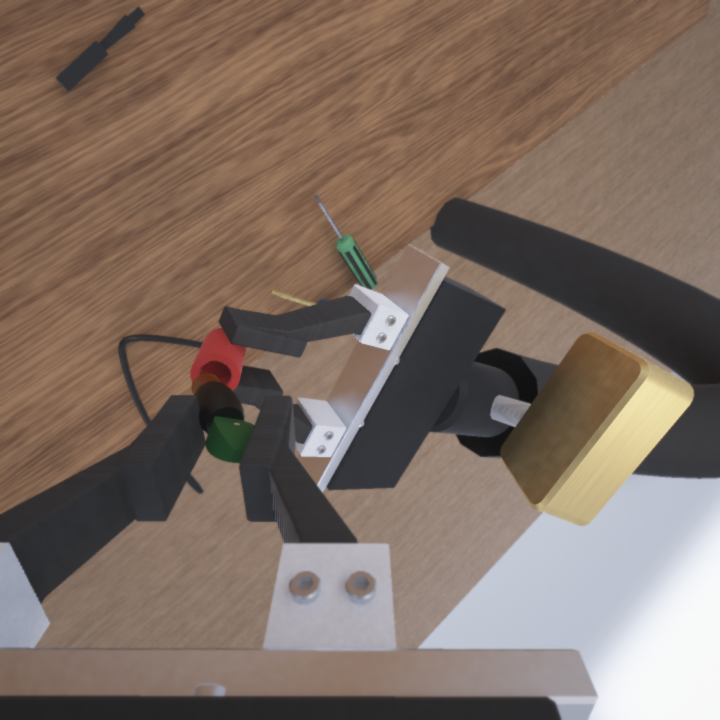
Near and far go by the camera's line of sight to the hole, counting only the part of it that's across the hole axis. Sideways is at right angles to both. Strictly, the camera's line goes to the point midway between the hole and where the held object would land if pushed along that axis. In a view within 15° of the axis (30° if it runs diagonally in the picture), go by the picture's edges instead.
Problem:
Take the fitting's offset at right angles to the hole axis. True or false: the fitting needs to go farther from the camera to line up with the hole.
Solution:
False

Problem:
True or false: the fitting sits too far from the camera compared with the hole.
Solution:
True

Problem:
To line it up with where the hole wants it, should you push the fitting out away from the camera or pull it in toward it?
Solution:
Pull in

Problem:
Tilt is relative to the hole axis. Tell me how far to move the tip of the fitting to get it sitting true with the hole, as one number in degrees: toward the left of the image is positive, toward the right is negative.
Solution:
-19.0°

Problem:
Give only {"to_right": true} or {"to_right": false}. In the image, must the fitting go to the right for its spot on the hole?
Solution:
{"to_right": true}

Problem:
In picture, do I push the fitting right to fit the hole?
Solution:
Yes

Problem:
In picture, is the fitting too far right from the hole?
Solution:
No
